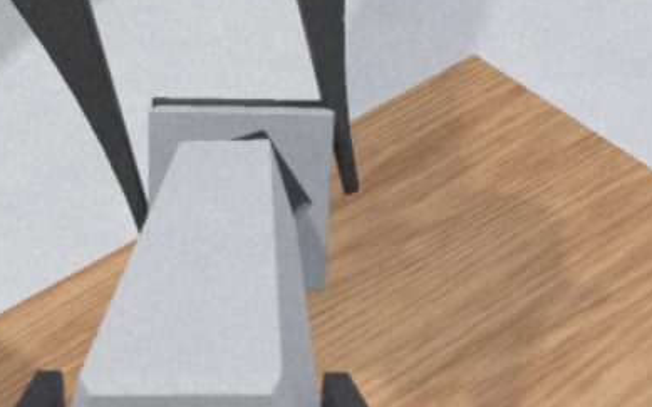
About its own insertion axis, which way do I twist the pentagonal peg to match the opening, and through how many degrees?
Counterclockwise, through 16 degrees.
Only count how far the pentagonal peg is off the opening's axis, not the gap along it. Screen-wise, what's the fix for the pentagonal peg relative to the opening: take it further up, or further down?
Take it further down on the screen.
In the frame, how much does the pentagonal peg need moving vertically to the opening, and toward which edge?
1.7 mm, toward the bottom edge
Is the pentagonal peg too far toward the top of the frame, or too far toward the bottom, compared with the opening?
Too far toward the top
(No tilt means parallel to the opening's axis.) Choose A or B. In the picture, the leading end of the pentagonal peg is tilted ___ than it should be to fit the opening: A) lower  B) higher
B
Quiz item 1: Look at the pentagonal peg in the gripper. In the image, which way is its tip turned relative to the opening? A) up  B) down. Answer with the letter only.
A
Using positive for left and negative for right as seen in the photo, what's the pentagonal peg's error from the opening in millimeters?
+2.3 mm
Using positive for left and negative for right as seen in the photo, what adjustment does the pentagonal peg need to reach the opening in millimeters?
-2.3 mm
